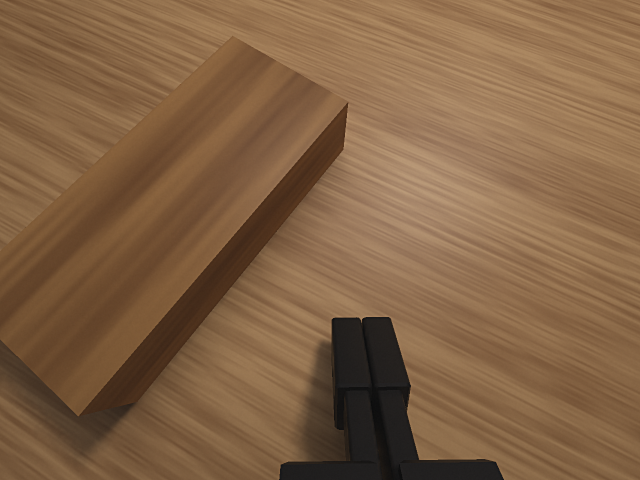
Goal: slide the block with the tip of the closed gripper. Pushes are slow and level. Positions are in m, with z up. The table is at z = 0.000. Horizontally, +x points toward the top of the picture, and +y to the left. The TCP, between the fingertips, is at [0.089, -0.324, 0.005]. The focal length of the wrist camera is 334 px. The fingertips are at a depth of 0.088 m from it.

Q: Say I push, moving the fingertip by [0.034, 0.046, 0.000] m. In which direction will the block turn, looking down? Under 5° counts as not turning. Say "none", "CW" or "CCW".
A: none

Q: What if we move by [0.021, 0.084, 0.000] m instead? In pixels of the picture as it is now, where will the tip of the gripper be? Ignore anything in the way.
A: [61, 261]

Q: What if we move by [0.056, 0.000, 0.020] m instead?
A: [360, 108]

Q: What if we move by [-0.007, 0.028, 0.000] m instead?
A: [251, 367]

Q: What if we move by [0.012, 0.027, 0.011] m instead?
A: [252, 284]
